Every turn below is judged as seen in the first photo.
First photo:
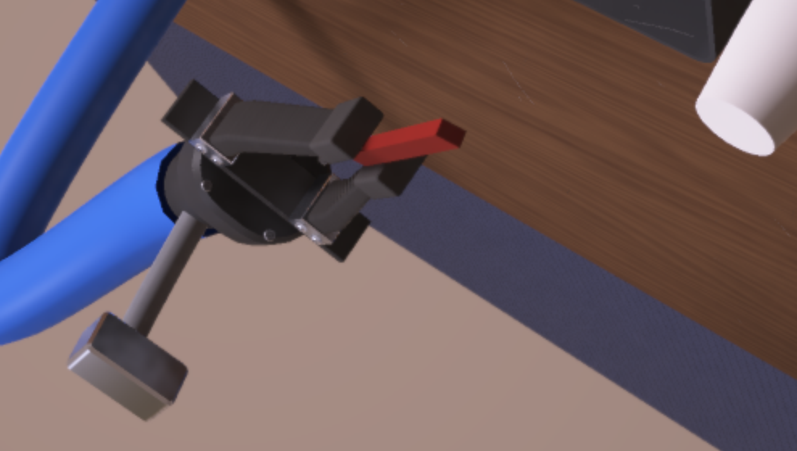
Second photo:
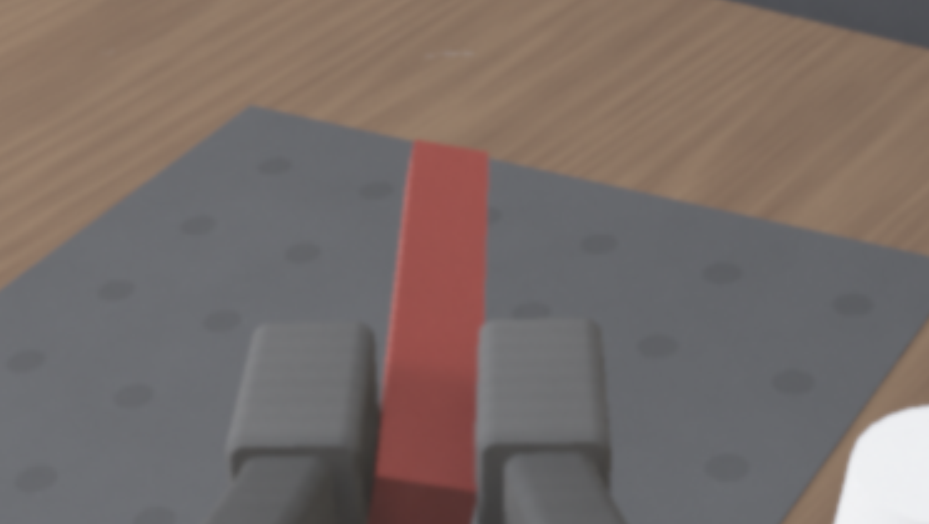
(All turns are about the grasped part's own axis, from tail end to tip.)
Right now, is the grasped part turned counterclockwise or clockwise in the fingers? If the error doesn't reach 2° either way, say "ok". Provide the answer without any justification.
Counterclockwise
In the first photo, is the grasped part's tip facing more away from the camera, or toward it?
Toward
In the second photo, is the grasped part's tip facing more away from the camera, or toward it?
Away
